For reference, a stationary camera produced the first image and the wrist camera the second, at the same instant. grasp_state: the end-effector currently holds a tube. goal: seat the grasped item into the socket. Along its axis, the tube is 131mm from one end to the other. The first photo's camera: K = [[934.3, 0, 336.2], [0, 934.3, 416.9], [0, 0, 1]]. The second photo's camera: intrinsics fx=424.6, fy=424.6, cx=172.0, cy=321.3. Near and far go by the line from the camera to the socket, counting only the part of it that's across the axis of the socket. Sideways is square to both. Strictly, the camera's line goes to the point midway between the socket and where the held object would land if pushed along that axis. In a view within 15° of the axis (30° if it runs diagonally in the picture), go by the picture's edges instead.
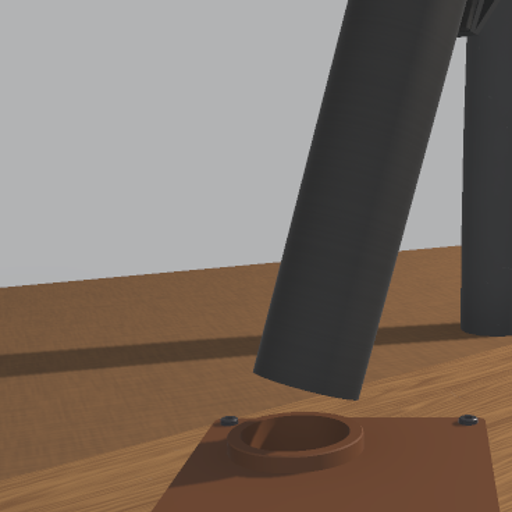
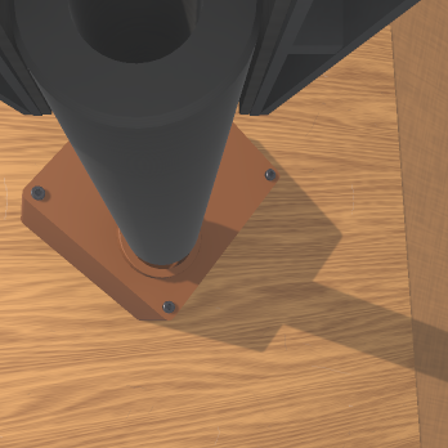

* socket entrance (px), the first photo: (295, 432)
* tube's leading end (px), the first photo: (305, 385)
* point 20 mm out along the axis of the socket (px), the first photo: (291, 367)
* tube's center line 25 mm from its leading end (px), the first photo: (327, 302)
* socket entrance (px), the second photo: (161, 234)
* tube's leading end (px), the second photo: (161, 227)
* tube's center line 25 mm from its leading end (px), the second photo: (160, 213)
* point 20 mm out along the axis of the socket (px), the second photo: (177, 225)
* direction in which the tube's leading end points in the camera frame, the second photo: [0.00, 0.00, 1.00]
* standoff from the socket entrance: 13.6 mm
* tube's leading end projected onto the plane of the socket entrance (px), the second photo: (152, 233)
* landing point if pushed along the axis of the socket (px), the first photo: (308, 428)

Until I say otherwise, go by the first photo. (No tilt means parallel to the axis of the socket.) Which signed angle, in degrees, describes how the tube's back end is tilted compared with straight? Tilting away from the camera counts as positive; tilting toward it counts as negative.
+10°

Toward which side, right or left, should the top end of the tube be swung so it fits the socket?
left

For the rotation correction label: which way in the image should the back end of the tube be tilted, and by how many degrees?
Left, 18°

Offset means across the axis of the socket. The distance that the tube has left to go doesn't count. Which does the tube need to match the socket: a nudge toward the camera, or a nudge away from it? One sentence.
It needs a nudge toward the camera.

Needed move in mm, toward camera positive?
2.5 mm

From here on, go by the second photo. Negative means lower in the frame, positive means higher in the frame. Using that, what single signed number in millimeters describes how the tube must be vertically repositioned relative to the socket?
-2.3 mm

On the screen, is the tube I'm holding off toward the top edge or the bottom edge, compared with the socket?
top
